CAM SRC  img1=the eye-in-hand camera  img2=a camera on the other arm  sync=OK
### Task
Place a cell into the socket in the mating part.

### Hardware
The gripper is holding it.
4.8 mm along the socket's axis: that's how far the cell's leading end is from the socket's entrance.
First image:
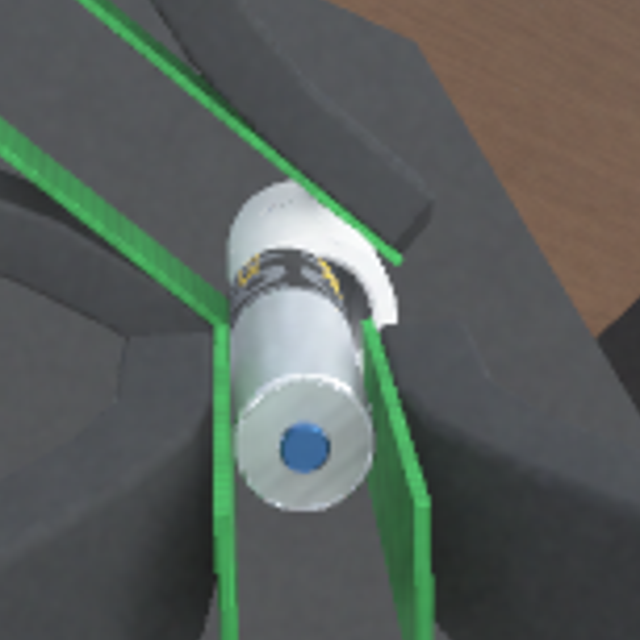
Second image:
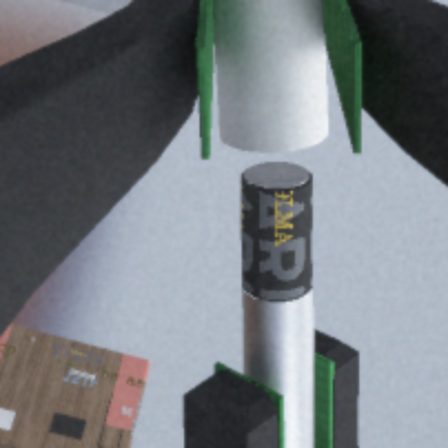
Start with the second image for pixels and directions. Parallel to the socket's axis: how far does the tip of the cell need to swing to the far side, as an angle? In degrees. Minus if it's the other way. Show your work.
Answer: Tip at (276, 174)
30 mm back along its center line: (278, 362)
If it were straight, that would be at (285, 365)
The difference has a component of 2.8 px to the far side
At about 3.73 px/mm, that's 2.8 / 3.73 = 0.8 mm
Its back end leans asin(0.8 / 30) = 2° that way, so its tip points to the near side
Answer: 2

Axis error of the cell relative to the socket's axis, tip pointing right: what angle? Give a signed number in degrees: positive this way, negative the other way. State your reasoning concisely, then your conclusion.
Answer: Tip at (276, 174)
30 mm back along its center line: (278, 362)
If it were straight, that would be at (285, 365)
The difference has a component of 6.7 px left
At about 6.7 px/mm, that's 6.7 / 6.7 = 1.0 mm
Its back end leans asin(1.0 / 30) = 2° that way, so its tip points right
Answer: 2

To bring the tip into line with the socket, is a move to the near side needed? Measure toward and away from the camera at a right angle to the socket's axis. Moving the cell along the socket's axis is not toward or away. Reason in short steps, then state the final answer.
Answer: The second image: tip at (276, 174), socket at (273, 133)
The first image: tip at (284, 301), socket at (313, 317)
Let g be the gap along the axis, d the offset away from the second image's camera, and s the offset to the right in the second image
s ≈ 0.1 mm
In the second image it looks 5.8 mm out along the axis: 0.94 g - 0.33 d = 5.8
In the first image it looks -2.1 mm out along the axis: 0.21 g + 0.78 d - 0.6 s = -2.1
Solving: g = 4.8 mm, d = -3.9 mm
Answer: No

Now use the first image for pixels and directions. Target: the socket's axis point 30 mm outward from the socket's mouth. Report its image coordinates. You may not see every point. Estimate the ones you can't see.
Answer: (331, 392)

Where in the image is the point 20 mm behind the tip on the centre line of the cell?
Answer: (292, 357)

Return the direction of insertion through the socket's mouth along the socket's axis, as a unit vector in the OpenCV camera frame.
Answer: [-0.02, -0.25, 0.97]

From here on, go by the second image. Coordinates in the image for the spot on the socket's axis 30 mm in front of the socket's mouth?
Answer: (282, 322)

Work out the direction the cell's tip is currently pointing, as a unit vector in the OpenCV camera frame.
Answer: [-0.01, -0.98, -0.19]

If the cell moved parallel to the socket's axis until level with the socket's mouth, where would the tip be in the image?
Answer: (275, 142)

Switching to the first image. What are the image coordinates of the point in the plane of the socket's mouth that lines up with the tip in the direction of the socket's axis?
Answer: (282, 291)
